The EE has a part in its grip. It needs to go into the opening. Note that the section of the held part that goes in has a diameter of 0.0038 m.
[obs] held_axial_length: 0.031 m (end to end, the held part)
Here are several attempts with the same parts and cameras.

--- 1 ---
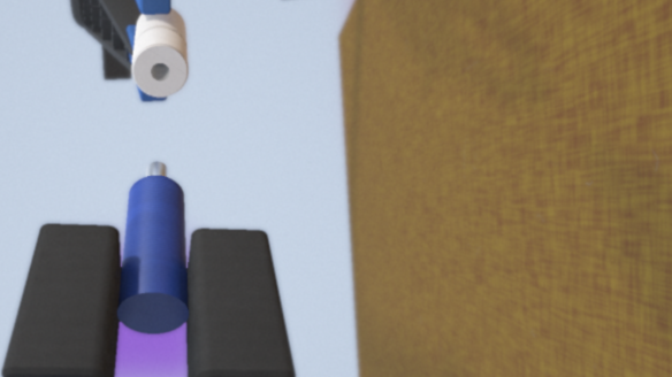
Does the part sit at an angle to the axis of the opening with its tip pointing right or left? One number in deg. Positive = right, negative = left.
0

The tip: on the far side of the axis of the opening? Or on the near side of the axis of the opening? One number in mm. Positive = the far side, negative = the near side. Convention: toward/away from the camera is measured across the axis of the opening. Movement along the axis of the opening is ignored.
0

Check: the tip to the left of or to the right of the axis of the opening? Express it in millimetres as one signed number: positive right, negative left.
0
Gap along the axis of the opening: 36 mm

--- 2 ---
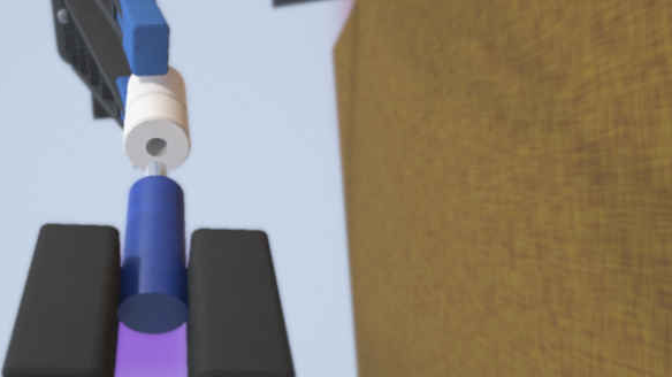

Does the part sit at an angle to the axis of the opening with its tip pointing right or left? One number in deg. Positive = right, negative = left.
1

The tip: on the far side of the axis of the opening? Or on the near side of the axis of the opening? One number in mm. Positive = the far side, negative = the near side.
-2

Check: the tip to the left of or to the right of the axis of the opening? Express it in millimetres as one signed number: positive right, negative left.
0
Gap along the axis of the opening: 9 mm

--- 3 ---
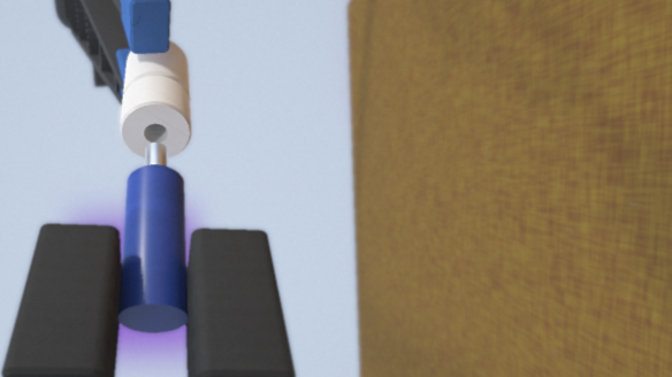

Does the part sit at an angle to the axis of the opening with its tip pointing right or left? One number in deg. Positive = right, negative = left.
0

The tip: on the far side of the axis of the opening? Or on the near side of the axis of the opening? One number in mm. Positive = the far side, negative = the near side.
-2

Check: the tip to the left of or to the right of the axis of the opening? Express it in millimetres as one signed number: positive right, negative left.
0
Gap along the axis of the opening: 7 mm

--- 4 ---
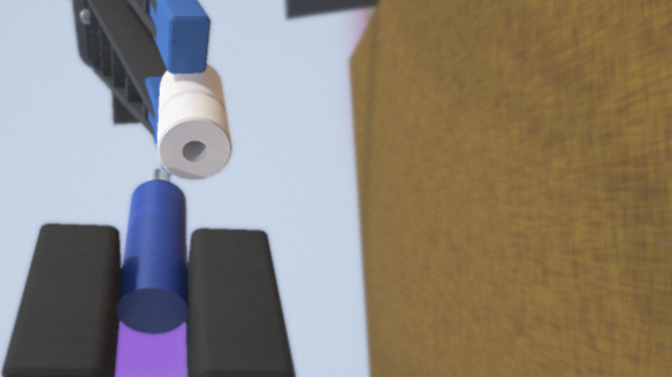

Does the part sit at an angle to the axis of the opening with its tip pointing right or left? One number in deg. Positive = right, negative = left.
0

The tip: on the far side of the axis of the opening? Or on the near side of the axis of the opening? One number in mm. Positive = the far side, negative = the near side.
4

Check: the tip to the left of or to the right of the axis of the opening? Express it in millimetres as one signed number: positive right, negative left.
-6
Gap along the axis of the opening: 1 mm

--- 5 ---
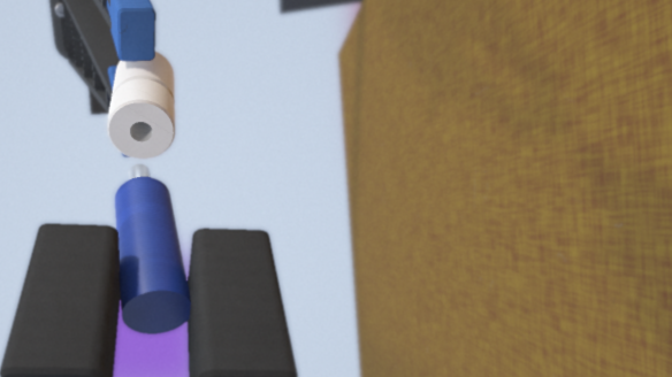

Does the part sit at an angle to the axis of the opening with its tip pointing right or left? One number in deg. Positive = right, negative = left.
-7

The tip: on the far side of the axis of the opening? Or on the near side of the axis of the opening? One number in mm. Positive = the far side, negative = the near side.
1

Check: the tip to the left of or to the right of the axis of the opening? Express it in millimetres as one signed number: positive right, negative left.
0
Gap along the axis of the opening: 11 mm

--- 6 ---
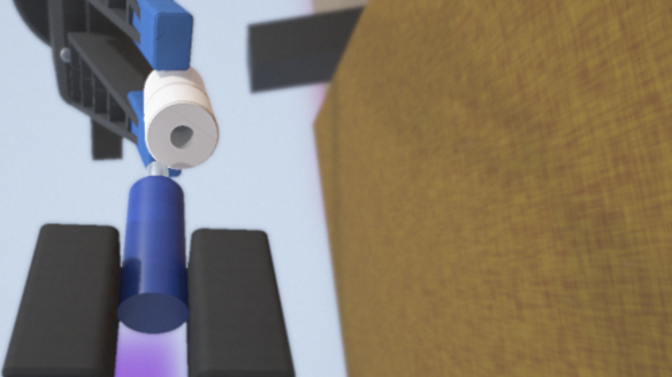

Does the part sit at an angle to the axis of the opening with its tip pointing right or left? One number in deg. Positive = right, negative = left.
4

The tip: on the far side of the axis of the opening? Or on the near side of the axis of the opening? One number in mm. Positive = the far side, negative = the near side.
4

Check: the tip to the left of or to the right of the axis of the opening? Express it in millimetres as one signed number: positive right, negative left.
-5
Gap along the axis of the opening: 2 mm
